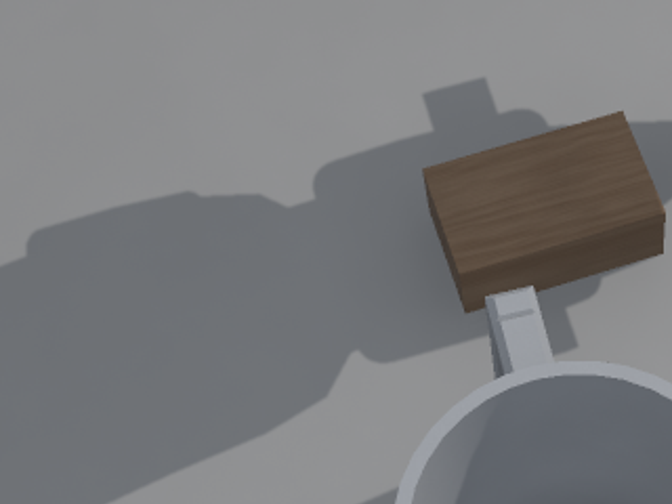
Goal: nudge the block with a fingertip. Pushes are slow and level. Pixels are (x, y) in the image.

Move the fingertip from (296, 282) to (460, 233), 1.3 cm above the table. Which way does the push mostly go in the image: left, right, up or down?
right

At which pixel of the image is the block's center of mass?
(544, 211)

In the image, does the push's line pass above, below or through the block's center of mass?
Through it

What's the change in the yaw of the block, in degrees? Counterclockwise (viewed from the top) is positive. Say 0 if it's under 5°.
0
